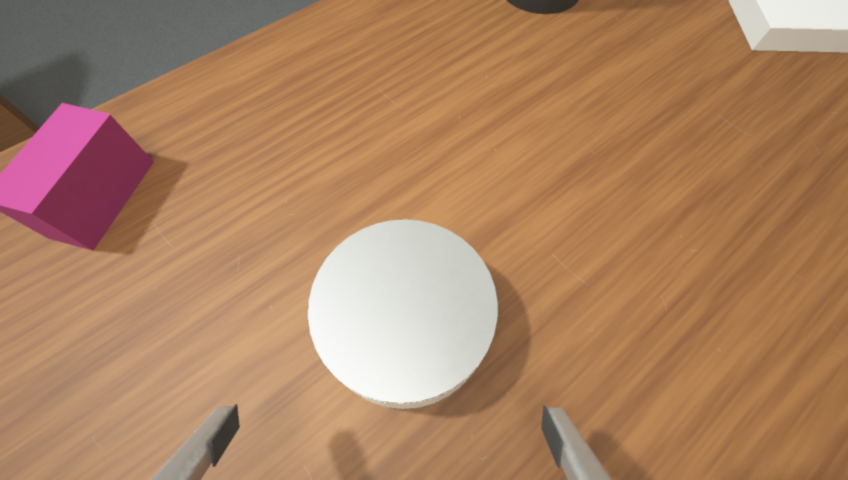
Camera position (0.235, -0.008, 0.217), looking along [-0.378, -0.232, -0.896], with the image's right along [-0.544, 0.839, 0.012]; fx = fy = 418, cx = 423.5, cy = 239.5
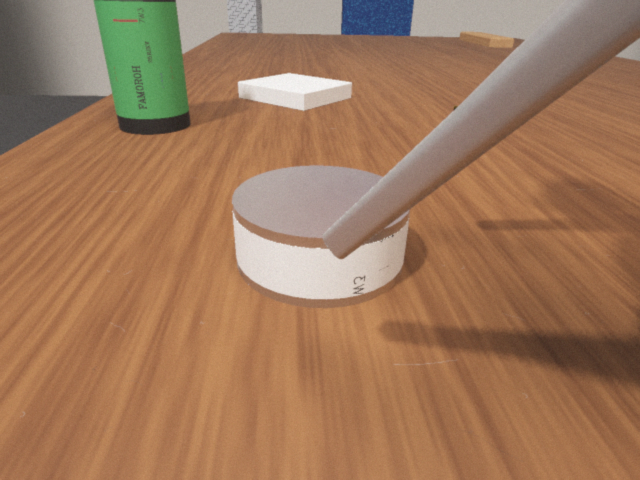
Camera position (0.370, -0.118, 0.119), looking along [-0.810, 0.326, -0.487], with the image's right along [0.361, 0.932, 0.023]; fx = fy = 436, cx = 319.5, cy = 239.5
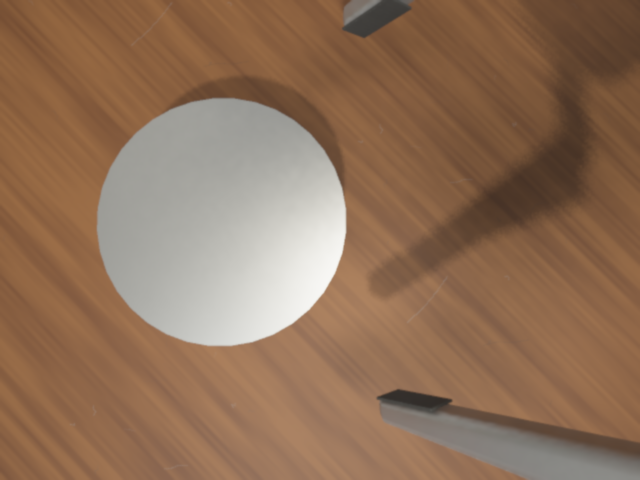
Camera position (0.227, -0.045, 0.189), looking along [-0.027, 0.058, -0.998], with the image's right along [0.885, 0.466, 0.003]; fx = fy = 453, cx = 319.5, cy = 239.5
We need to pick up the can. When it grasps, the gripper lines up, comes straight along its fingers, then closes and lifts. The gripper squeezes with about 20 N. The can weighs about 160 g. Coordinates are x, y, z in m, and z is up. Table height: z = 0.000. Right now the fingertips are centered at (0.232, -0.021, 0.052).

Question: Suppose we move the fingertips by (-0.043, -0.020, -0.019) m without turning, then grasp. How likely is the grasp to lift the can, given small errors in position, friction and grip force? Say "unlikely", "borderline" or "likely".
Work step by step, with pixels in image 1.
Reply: Open fingertips: (290, 304) and (532, 306)
Their height above the table: 0.033 m
Way in: clear.
The fingers overlap it by 0.006 m from their tips.
Width at the pads: 0.084 m
Once gripped, the pads press on it head-on.
Weight: about 160 g
Center of mass: (404, 313)
The pads can hold that.
Answer: likely

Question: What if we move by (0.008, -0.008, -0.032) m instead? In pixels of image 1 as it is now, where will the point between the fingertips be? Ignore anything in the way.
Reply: (370, 427)

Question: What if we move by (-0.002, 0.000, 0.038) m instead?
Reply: (386, 401)

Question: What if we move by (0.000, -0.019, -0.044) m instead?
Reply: (363, 398)

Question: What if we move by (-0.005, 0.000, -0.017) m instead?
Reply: (400, 407)
